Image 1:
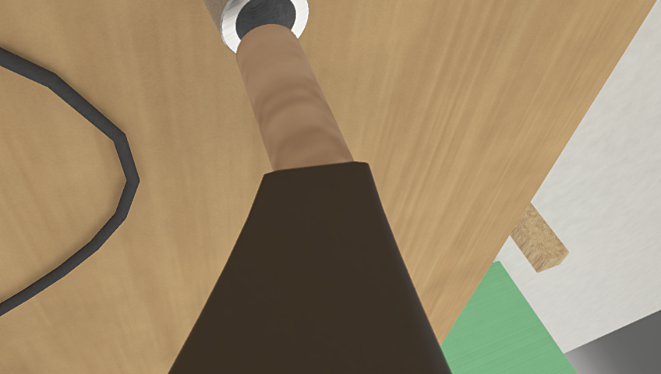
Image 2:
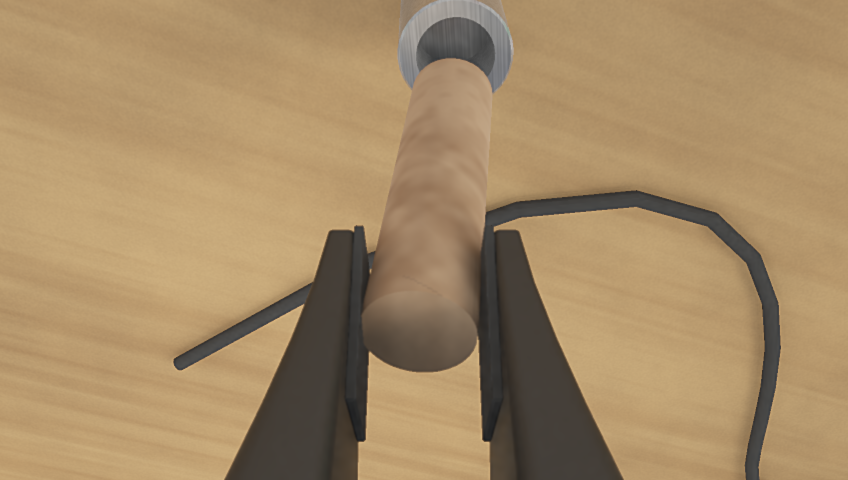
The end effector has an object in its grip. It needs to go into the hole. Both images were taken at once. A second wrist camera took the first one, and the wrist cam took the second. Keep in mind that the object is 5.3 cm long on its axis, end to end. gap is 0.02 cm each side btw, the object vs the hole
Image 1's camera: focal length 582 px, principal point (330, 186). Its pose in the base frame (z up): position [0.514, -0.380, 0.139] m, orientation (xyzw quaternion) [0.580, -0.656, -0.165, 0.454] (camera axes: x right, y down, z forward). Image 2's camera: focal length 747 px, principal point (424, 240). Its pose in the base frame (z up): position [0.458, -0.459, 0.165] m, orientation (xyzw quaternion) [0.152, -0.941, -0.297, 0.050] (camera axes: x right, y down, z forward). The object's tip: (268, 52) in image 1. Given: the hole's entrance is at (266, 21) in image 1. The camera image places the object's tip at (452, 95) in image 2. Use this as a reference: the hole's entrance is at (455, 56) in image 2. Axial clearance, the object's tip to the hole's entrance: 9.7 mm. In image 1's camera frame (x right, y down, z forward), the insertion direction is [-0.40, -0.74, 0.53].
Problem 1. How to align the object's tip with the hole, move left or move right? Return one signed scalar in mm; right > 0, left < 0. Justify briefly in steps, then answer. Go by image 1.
Tip at (268, 52), hole at (266, 21)
Gap along the axis ≈ 9.7 mm
Pushed straight in, it lands at (252, 24)
Its miss has a component of 13.5 px left
Scale that way ≈ 4.72 px/mm
Offset = 13.5 / 4.72 = 2.9 mm
Answer: 2.9
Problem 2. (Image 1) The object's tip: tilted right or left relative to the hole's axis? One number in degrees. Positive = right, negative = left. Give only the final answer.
5
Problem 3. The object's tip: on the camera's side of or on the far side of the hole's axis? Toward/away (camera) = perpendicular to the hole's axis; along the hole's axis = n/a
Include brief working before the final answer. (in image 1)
Image 1: tip at (268, 52), hole at (266, 21)
Image 2: tip at (452, 95), hole at (455, 56)
Let g be the gap along the axis, d the offset away from image 1's camera, and s the offset to the right in image 1
s ≈ -2.9 mm
In image 1 it looks 5.4 mm out along the axis: 0.66 g + 0.76 d + 0.01 s = 5.4
In image 2 it looks -1.2 mm across the axis (right is positive): 1.0 d + 0.03 s = -1.2
Solving: g = 9.5 mm, d = -1.1 mm
Answer: Camera's side
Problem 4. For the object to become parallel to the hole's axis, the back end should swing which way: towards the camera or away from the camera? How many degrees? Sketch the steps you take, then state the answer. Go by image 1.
Tip at (268, 52)
30 mm back along its center line: (308, 155)
If it were straight, that would be at (328, 159)
The difference has a component of 11.4 px towards the camera
At about 3.36 px/mm, that's 11.4 / 3.36 = 3.4 mm
Its back end leans asin(3.4 / 30) = 7° that way, so its tip points away from the camera
Answer: 7° away
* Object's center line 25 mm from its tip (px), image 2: (439, 184)
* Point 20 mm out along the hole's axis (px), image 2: (460, 105)
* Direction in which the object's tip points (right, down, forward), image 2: [0.10, -0.64, 0.76]
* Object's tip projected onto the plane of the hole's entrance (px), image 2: (450, 72)
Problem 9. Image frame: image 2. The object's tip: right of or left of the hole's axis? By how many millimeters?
1.2 mm left
